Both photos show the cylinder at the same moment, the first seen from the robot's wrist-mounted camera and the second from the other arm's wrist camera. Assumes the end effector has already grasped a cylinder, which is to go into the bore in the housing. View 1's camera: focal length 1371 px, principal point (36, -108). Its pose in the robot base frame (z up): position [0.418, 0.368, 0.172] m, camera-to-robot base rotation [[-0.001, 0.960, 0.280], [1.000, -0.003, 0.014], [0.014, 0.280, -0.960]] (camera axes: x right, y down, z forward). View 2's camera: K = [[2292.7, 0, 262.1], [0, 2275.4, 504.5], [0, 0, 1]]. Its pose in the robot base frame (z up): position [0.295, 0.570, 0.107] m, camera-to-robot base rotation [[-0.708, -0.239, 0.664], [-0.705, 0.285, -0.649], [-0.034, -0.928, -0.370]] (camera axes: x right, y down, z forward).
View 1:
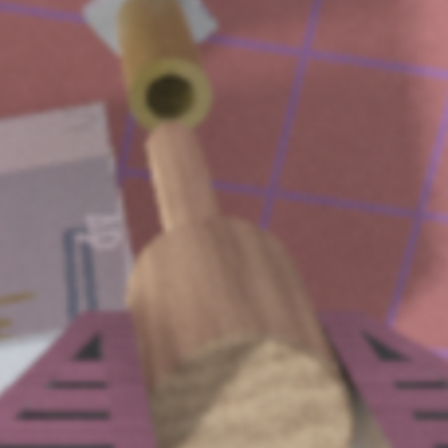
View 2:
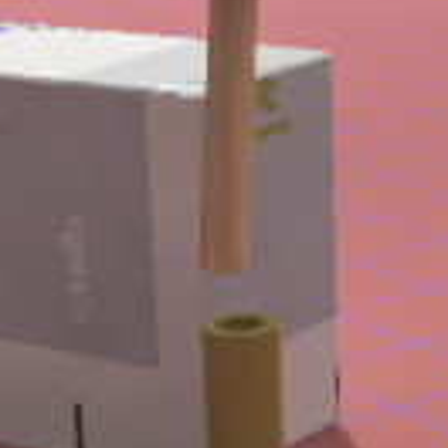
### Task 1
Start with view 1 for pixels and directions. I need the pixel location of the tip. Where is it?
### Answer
(173, 145)

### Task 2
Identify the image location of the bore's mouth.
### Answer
(170, 97)

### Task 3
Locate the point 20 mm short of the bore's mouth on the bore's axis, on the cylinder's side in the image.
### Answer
(191, 179)

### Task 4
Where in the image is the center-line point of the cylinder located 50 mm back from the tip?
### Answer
(236, 381)

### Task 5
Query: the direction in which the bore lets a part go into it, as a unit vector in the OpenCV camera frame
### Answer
[-0.01, -0.28, 0.96]

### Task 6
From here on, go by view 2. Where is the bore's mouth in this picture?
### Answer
(240, 323)

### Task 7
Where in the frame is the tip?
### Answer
(222, 267)

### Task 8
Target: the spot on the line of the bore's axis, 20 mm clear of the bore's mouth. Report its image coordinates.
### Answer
(234, 162)

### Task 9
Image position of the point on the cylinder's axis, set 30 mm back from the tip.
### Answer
(233, 22)

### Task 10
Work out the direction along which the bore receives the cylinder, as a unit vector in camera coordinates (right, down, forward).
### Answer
[0.03, 0.93, 0.37]

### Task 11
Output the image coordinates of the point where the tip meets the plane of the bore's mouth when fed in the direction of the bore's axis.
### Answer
(224, 318)

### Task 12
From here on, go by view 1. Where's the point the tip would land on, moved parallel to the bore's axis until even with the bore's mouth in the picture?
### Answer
(167, 120)

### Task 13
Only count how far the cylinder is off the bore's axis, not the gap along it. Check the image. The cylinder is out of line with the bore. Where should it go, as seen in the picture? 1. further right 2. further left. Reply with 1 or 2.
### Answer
1

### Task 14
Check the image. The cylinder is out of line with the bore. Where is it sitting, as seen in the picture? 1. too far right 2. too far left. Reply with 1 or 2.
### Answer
2

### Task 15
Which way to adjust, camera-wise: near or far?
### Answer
Near.

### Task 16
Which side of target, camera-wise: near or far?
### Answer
Far.

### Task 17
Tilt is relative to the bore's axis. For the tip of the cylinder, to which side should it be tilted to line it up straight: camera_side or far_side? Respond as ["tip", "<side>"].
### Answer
["tip", "camera_side"]

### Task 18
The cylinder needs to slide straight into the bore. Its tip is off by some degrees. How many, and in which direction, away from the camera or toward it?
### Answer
5.8 degrees, away from the camera.

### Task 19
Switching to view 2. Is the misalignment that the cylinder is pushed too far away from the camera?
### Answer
Yes

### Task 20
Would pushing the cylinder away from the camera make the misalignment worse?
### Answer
Yes
